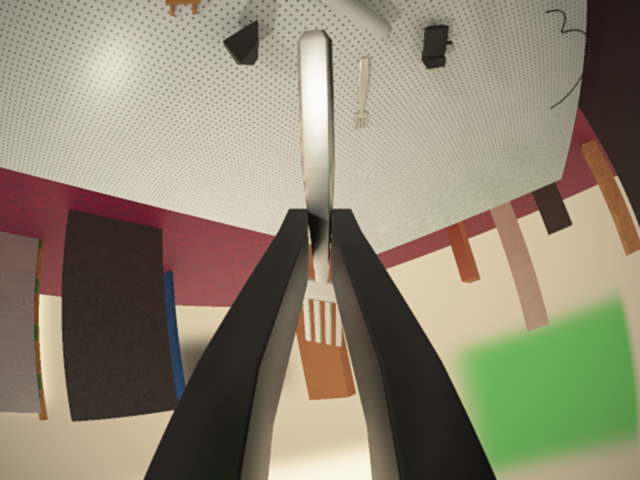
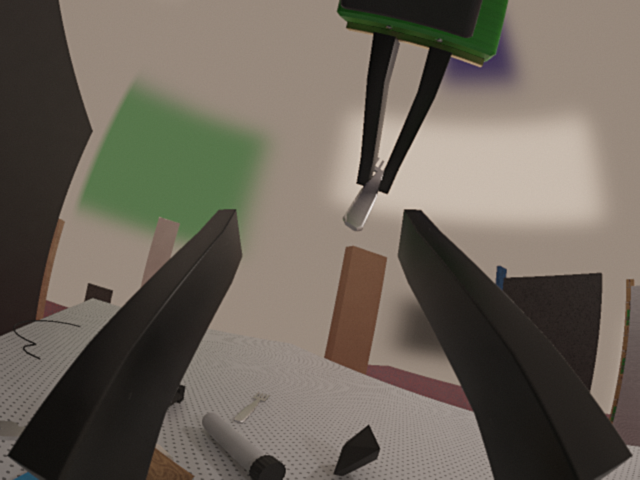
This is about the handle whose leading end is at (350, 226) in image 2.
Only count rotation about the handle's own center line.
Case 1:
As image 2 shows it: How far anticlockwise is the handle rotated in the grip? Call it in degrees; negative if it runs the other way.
-17
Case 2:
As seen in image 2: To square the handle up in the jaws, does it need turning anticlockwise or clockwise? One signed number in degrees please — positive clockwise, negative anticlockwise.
-17
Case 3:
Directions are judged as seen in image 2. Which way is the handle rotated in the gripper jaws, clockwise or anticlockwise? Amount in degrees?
clockwise, 17°
